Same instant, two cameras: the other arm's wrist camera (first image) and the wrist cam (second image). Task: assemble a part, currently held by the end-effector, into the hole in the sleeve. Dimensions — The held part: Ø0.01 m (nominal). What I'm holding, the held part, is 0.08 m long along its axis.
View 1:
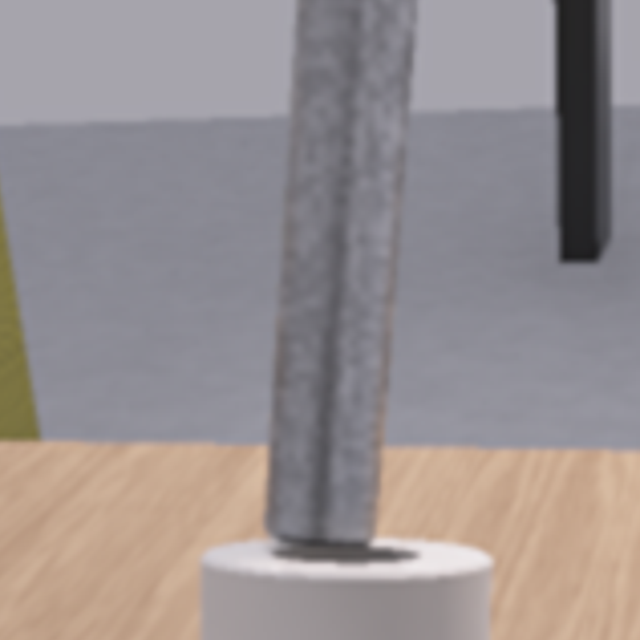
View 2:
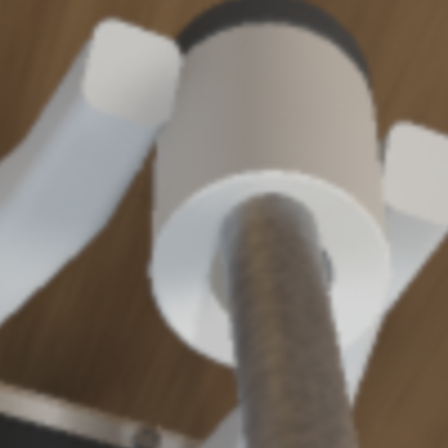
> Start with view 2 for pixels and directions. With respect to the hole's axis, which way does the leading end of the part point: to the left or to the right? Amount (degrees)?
3.7° left
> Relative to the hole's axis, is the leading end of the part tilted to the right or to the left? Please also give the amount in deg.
3.7° left
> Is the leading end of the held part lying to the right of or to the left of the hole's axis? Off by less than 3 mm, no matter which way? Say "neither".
neither
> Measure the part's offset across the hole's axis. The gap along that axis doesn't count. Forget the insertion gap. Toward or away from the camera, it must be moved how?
Away from the camera
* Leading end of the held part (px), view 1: (319, 541)
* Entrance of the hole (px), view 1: (346, 554)
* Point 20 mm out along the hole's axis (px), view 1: (348, 311)
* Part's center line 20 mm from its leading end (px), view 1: (335, 307)
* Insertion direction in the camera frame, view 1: [-0.01, 0.97, 0.25]
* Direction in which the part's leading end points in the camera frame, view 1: [-0.07, 0.97, 0.23]
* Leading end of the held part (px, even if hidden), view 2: (268, 231)
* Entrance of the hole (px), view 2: (271, 277)
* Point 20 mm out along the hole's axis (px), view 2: (275, 395)
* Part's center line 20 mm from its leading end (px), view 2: (286, 350)
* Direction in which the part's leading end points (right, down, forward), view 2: [-0.12, -0.68, 0.72]
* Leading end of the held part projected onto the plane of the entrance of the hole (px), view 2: (268, 229)
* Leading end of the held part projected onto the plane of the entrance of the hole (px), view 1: (319, 546)
